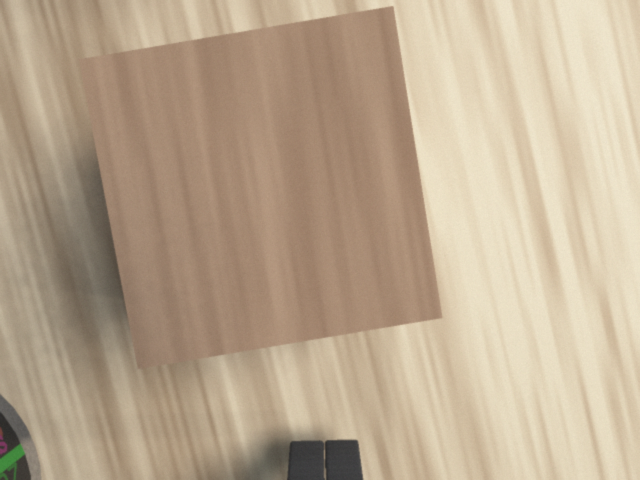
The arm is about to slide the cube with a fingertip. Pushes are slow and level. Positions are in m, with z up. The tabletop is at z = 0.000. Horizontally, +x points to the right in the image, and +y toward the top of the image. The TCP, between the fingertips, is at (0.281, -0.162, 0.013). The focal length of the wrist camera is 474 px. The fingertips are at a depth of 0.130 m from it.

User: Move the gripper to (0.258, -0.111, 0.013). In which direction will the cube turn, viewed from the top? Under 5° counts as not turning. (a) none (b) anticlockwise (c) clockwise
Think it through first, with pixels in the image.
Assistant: The push goes from (324, 450) to (240, 266).
In the image, it goes mostly up.
The center of mass is at (277, 197). Projected to the push's height, it's at (281, 199).
The push's line passes left of the center of mass.
Pushing up, left of the center of mass, turns it clockwise.
Answer: c

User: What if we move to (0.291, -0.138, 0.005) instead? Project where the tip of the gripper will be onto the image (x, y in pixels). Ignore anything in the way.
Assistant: (359, 356)

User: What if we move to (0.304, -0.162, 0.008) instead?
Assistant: (407, 441)
